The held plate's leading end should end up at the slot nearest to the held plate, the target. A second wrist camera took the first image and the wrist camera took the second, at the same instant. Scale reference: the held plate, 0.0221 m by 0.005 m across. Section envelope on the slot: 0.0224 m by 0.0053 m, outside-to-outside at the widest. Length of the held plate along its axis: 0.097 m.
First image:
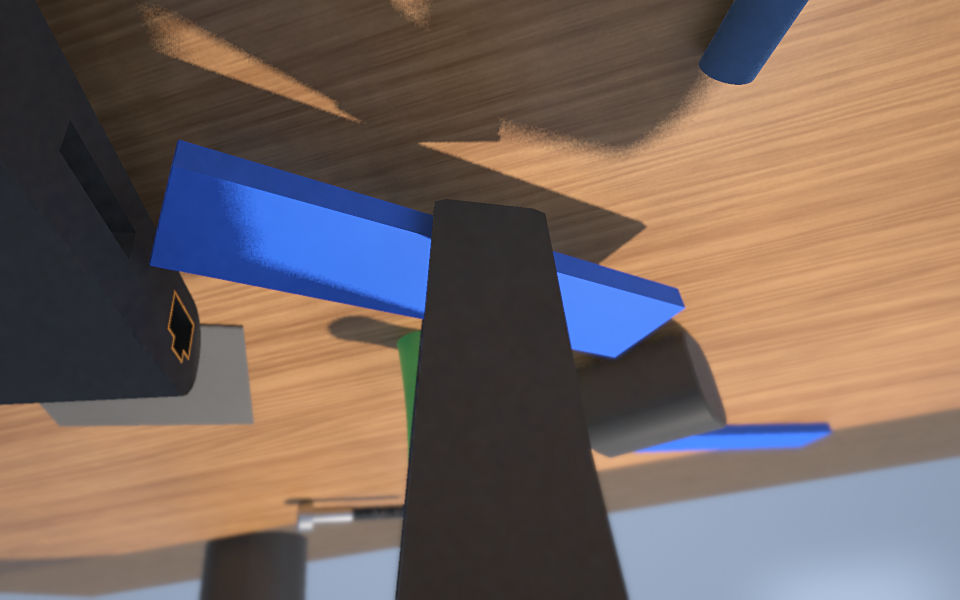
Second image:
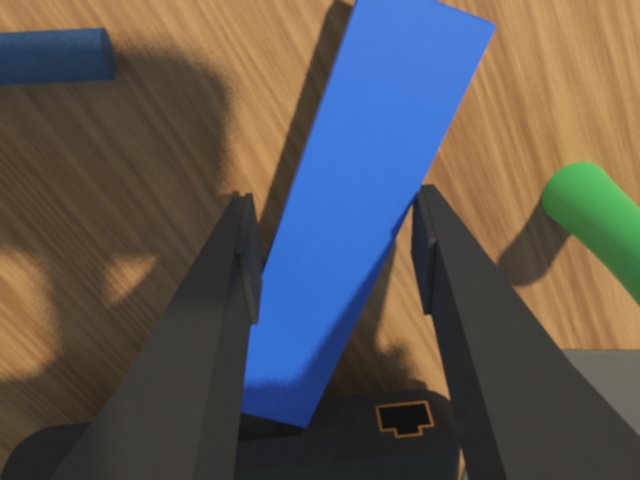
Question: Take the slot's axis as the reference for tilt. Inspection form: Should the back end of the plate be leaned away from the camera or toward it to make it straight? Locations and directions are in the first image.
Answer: The back end should be leaned 17.9° toward the camera.

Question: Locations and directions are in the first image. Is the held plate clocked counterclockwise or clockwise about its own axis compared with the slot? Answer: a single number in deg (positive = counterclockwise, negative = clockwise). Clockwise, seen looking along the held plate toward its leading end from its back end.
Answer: -3.5

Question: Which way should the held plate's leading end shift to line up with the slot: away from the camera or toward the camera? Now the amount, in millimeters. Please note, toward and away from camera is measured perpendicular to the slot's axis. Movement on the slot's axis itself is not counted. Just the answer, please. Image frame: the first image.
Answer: toward, 2 mm

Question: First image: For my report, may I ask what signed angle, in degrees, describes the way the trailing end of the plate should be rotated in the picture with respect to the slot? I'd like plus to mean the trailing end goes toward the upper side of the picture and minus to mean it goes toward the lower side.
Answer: +15.4°

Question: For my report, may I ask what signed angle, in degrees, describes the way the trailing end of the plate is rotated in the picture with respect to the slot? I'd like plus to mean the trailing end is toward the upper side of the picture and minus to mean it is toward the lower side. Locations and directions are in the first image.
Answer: -15.4°
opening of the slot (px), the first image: (102, 197)
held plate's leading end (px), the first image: (162, 206)
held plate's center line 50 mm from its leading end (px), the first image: (465, 280)
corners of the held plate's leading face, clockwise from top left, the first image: (177, 139), (171, 165), (148, 265), (154, 240)
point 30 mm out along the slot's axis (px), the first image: (330, 198)
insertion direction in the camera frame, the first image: [-0.98, 0.02, -0.18]
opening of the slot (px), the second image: (256, 431)
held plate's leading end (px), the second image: (262, 409)
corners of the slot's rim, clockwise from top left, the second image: (212, 427), (301, 418), (302, 435), (210, 444)
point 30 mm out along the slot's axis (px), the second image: (237, 337)
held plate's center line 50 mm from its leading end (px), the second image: (332, 239)
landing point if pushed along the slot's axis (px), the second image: (266, 428)
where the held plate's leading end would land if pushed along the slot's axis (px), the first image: (110, 206)

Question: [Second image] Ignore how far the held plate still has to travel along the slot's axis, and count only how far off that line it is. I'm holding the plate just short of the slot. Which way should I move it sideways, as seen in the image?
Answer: Left.

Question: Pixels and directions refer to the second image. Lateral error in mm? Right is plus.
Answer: 2 mm
